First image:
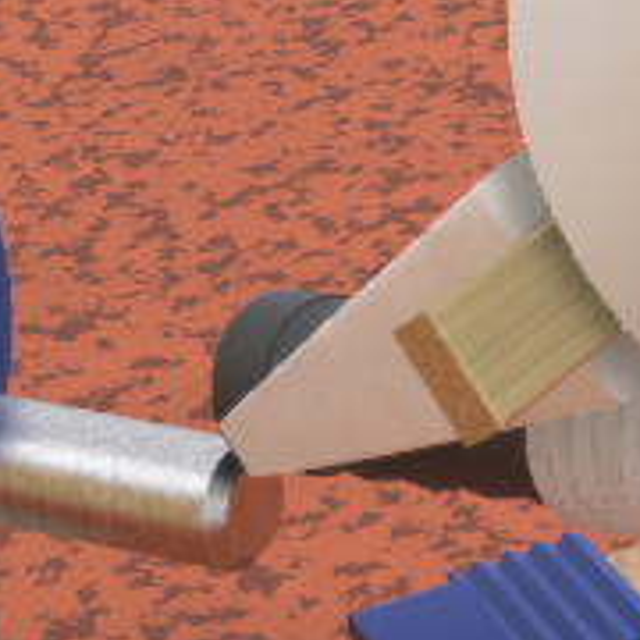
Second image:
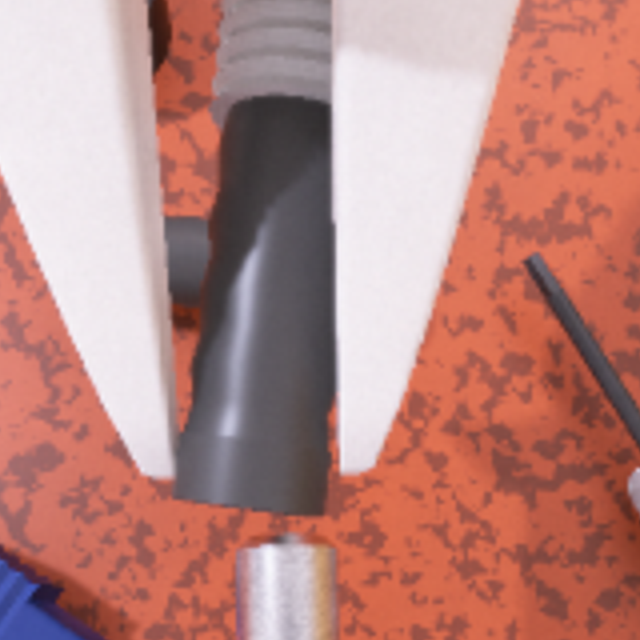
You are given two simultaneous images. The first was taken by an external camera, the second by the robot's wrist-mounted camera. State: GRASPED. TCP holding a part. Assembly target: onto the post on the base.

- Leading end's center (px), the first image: (277, 378)
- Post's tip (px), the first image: (255, 509)
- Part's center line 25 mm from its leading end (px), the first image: (433, 399)
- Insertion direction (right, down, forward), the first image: [-0.87, -0.11, 0.48]
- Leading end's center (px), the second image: (247, 508)
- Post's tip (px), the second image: (286, 537)
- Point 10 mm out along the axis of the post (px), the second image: (285, 470)
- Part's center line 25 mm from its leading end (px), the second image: (272, 320)
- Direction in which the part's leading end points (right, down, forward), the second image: [-0.13, 0.99, 0.07]
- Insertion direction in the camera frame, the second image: [0.02, 1.00, -0.08]
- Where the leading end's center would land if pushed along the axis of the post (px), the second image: (248, 526)
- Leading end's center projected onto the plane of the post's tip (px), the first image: (260, 375)

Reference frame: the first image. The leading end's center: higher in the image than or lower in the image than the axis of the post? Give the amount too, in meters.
0.0149 m higher

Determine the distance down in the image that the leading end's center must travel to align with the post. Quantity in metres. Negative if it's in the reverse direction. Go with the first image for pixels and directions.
+0.0149

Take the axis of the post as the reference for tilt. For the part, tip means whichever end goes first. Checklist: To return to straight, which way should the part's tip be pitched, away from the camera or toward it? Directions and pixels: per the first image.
The tip should be pitched 11.7° toward the camera.

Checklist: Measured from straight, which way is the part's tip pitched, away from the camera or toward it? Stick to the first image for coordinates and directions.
The tip is pitched 11.7° away from the camera.

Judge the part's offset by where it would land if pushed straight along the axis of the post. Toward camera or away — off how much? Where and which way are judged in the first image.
4.3 mm toward the camera.

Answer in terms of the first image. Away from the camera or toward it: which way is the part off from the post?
toward

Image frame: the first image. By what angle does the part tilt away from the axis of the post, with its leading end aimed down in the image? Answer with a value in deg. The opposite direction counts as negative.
+1.6
